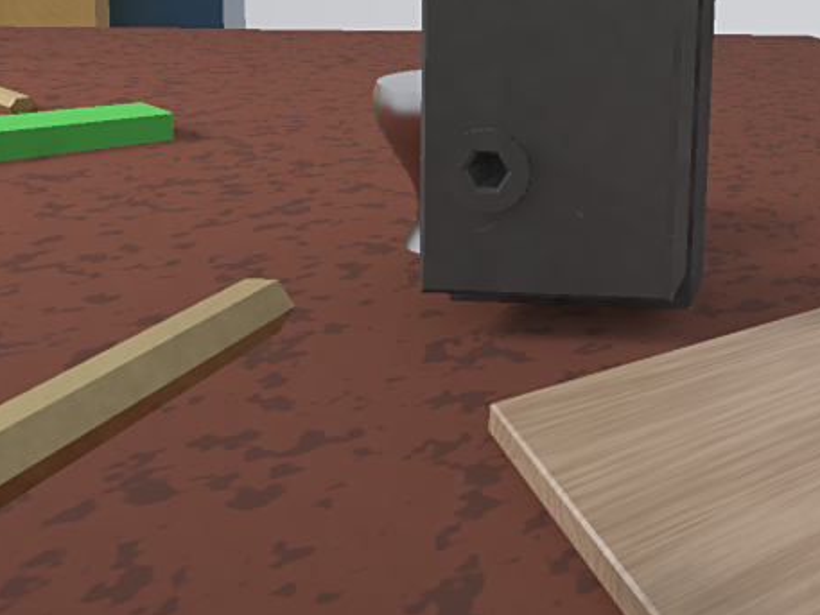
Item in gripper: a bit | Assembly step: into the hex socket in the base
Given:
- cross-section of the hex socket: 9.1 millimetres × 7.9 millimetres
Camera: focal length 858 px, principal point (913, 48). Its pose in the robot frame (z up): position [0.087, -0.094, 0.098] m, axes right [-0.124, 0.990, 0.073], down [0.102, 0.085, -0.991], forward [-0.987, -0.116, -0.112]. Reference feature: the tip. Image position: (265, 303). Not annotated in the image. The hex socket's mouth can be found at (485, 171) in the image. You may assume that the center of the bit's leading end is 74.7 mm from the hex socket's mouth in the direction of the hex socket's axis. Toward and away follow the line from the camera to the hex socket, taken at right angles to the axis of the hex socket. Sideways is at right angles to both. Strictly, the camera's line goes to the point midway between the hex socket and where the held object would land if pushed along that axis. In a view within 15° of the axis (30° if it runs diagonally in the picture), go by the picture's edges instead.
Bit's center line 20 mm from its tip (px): (144, 373)
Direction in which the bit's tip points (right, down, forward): [-0.03, -0.11, 0.99]
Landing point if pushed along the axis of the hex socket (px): (486, 168)

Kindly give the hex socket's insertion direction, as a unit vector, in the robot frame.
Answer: [-0.98, -0.20, 0.00]

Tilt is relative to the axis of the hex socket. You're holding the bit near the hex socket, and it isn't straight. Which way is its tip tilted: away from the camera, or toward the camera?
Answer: toward

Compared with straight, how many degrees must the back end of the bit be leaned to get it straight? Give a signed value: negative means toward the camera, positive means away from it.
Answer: -2°

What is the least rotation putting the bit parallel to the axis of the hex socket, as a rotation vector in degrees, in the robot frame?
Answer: [0, 0, 2]
